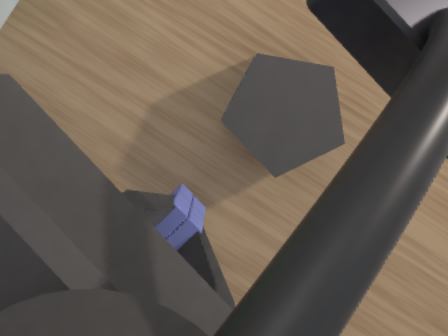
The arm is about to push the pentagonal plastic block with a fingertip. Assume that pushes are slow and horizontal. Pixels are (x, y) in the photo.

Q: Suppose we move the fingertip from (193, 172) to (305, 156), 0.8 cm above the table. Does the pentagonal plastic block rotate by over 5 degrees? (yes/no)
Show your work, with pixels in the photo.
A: In the photo, it goes mostly right.
The center of mass is at (283, 110).
The push's line passes below the center of mass.
Pushing right, below the center of mass, turns it counterclockwise.
Answer: yes
